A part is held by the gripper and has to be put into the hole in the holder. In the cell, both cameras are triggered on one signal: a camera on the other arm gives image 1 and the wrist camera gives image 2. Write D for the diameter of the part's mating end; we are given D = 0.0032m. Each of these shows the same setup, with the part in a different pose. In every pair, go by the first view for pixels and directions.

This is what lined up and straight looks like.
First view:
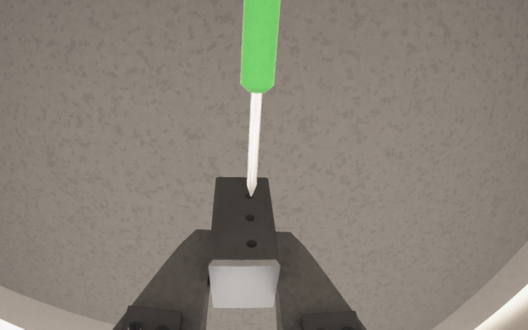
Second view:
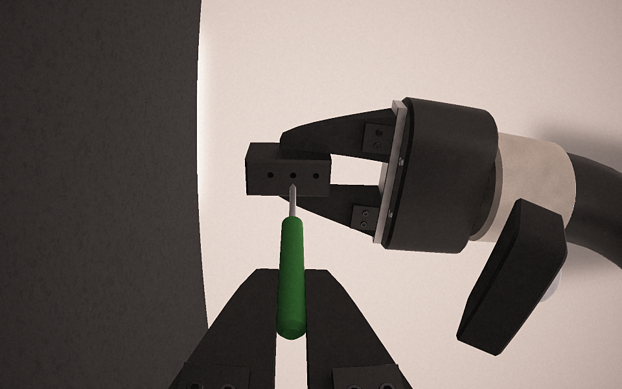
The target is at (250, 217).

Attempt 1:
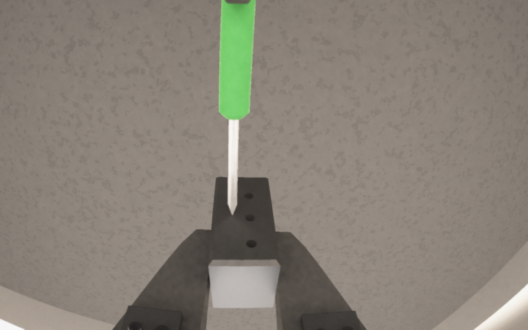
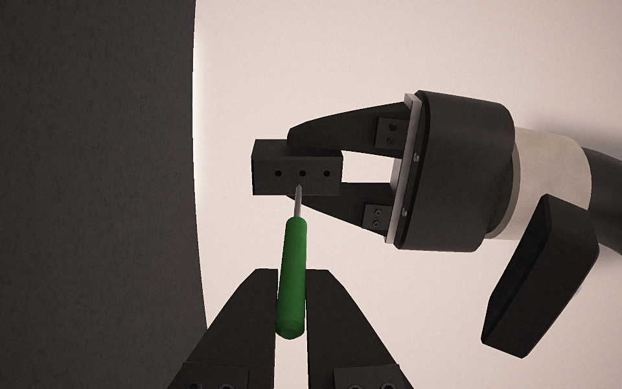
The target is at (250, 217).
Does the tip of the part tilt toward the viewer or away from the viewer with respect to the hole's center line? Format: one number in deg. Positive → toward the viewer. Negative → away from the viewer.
3

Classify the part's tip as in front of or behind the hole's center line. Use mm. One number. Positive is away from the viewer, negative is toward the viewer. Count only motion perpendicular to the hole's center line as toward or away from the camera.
1.5

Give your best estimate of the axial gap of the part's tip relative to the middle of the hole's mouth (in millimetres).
0.2

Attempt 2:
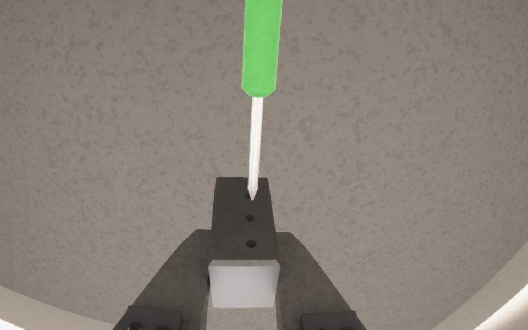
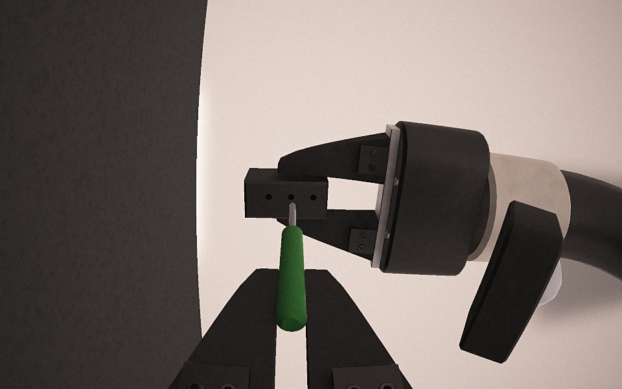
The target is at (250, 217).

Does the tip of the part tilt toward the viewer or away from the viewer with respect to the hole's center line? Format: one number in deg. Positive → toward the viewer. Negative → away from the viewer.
0

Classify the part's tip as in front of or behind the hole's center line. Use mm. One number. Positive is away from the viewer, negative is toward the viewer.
-1.0

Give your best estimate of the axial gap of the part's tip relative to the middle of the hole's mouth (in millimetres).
9.5
